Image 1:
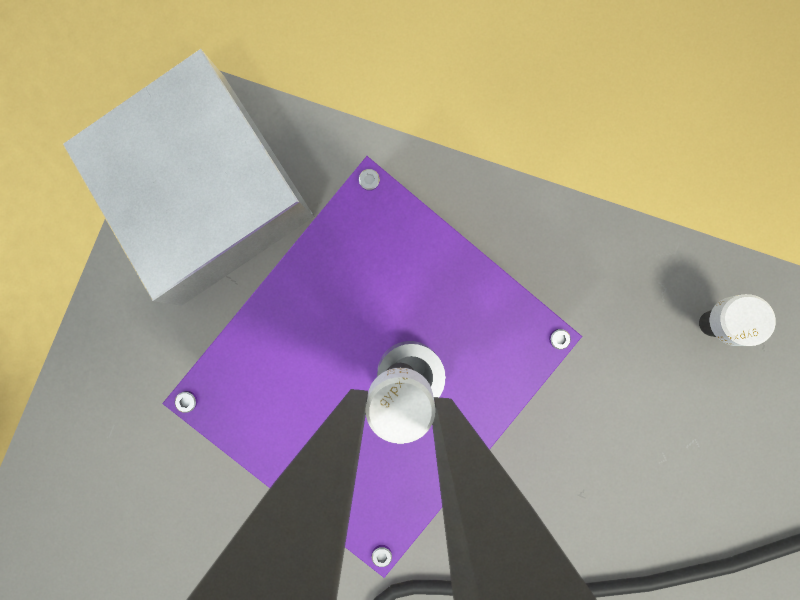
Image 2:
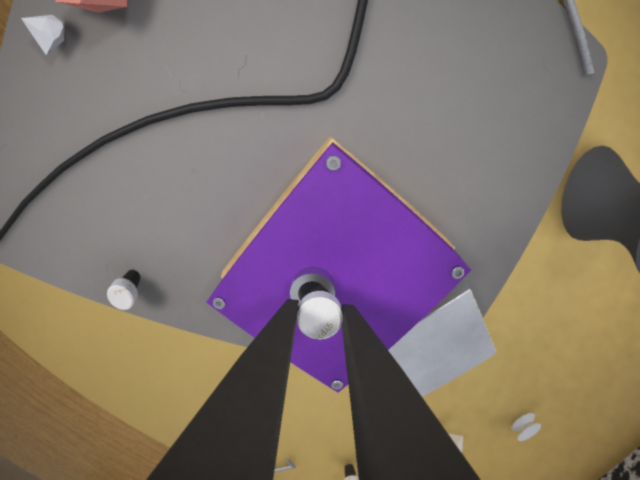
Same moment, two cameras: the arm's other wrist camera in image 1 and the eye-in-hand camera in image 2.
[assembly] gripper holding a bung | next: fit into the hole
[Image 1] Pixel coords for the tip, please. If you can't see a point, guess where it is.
[400, 378]
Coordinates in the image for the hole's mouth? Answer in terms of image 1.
[411, 378]
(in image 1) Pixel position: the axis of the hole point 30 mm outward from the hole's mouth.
[419, 399]
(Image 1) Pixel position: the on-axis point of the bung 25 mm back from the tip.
[400, 410]
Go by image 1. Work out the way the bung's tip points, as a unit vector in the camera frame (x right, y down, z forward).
[0.00, -0.17, 0.98]
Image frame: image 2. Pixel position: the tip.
[319, 297]
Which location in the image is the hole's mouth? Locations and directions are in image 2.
[312, 294]
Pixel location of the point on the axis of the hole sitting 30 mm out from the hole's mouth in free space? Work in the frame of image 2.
[307, 330]
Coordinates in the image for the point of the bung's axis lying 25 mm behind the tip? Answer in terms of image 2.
[319, 319]
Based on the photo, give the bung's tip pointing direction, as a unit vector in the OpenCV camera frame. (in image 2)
[0.00, -0.17, 0.98]
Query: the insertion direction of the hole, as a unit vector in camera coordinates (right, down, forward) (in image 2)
[0.05, -0.31, 0.95]
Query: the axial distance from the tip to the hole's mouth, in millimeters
2.3 mm
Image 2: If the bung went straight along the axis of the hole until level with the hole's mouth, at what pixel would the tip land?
[319, 294]
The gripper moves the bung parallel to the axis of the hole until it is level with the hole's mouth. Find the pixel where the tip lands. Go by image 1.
[400, 377]
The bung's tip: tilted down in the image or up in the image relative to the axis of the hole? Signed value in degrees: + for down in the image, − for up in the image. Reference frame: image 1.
-8
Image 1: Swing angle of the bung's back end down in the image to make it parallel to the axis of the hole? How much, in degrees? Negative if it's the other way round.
-8
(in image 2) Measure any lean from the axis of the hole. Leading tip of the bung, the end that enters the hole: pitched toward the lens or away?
Away
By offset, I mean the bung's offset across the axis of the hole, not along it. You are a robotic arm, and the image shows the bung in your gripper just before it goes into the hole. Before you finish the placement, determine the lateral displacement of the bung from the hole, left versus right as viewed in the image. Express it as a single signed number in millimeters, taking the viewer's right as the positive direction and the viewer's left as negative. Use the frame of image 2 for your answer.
+3.4 mm
